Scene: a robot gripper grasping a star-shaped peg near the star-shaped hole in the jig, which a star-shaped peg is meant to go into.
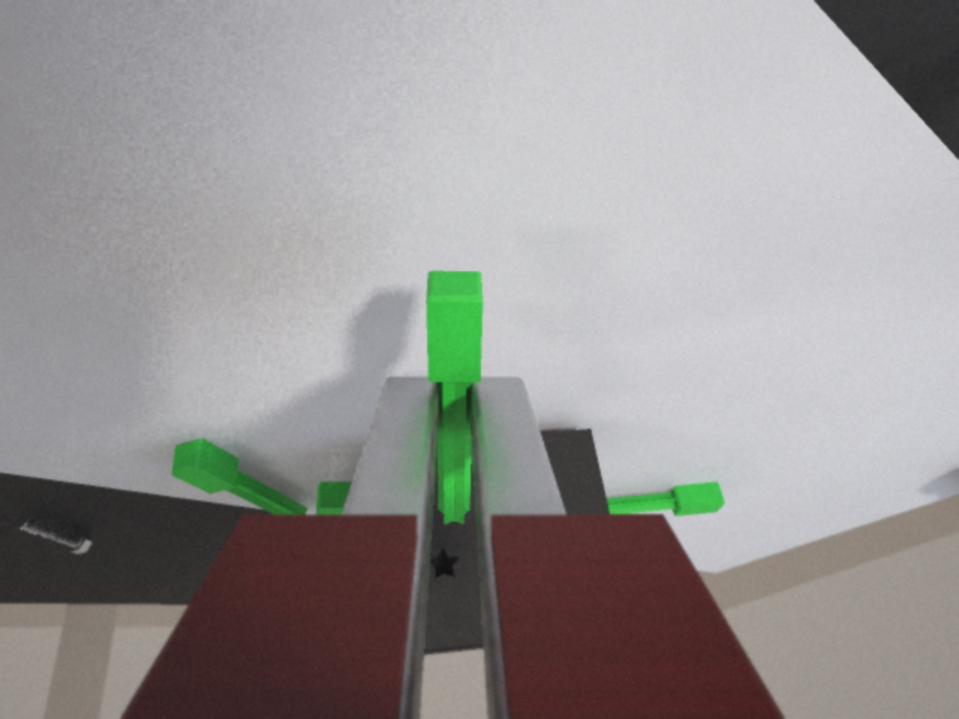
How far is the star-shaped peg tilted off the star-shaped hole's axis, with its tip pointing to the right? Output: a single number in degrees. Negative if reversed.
-2
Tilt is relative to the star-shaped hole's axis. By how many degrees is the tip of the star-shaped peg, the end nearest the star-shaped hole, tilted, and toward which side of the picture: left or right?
2° to the left
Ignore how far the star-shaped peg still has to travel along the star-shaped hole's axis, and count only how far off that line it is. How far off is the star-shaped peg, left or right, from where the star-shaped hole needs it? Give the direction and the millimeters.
4.1 mm right
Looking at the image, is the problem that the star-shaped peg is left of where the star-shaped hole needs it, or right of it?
It's right of it.
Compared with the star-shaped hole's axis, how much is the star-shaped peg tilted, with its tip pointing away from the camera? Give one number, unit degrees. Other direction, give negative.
-19
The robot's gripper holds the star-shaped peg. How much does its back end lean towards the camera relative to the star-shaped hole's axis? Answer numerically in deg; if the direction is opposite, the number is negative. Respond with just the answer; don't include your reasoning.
-19
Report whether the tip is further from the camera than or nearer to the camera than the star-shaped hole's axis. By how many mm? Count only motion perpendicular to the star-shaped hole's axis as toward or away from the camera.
further, 0.3 mm
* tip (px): (454, 513)
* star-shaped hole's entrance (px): (443, 563)
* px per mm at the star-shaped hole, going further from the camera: 3.2
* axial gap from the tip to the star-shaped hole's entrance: 44.7 mm
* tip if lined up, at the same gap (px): (438, 516)
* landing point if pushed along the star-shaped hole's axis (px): (456, 561)
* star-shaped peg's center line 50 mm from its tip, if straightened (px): (450, 427)
